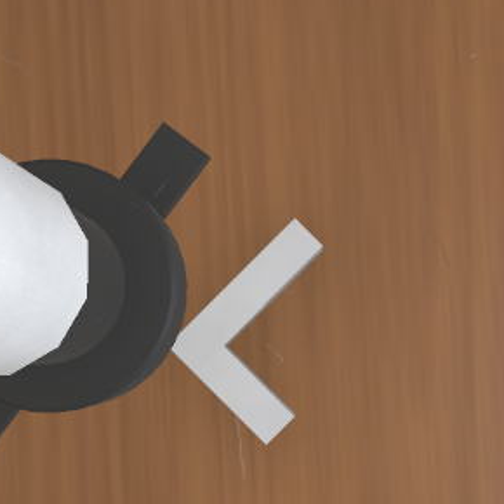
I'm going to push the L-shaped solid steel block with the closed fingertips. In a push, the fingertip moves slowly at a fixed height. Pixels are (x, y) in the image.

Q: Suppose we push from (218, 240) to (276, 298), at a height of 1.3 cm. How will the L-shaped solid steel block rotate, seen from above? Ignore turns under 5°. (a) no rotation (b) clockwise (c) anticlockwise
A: b
